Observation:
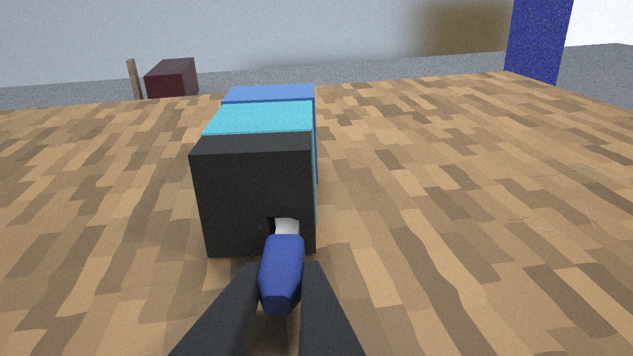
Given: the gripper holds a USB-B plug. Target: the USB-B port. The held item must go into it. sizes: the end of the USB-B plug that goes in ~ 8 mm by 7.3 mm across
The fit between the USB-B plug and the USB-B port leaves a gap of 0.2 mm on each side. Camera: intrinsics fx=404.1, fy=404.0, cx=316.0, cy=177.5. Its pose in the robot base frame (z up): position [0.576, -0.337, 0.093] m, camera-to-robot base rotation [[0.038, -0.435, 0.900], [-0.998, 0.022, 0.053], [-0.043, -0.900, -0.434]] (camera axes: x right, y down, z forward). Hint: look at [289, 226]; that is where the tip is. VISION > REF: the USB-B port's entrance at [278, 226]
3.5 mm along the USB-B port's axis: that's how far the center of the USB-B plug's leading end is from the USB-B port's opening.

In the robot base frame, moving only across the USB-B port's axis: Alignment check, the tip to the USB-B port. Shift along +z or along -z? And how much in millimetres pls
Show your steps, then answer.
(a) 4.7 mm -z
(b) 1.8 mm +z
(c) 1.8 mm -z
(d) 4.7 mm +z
Move right ≈ -3.9 mm, along [0.05, -0.98, -0.18]
Move farther from the camera ≈ 2.6 mm, along [-0.01, 0.18, -0.98]
z: -3.9 × -0.18 + 2.6 × -0.98 = -1.8 mm
Final answer: c

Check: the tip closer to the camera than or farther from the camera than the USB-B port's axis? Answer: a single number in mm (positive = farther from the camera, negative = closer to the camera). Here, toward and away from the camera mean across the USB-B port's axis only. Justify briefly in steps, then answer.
Tip at [289, 226], USB-B port at [278, 226]
Gap along the axis ≈ 3.5 mm
Pushed straight in, it lands at [289, 221]
Its miss has a component of 6.1 px closer to the camera
Scale that way ≈ 2.34 px/mm
Offset = 6.1 / 2.34 = 2.6 mm
Final answer: -2.6

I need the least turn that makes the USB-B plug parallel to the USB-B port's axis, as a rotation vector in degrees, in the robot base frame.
[0, 3, 2]

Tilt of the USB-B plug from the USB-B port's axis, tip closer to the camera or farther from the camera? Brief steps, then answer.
Tip at [289, 226]
30 mm back along its center line: [279, 287]
If it were straight, that would be at [283, 283]
The difference has a component of 4.5 px farther from the camera
At about 2.72 px/mm, that's 4.5 / 2.72 = 1.7 mm
Its rear end leans asin(1.7 / 30) = 3° that way, so its tip points closer to the camera
Final answer: closer

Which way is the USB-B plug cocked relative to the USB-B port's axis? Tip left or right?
right

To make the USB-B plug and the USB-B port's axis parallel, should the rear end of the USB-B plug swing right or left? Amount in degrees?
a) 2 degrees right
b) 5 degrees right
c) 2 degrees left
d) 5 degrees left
a

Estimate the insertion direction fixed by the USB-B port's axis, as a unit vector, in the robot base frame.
[1.00, 0.05, 0.00]

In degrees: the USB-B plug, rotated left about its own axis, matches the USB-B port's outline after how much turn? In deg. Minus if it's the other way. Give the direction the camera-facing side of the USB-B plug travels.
1

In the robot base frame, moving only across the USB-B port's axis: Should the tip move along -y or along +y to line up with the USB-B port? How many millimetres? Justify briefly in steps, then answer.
Move right ≈ -3.9 mm, along [0.05, -0.98, -0.18]
Move farther from the camera ≈ 2.6 mm, along [-0.01, 0.18, -0.98]
y: -3.9 × -0.98 + 2.6 × 0.18 = 4.3 mm
Final answer: 4.3 mm +y
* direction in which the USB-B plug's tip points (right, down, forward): [0.03, -0.48, 0.88]
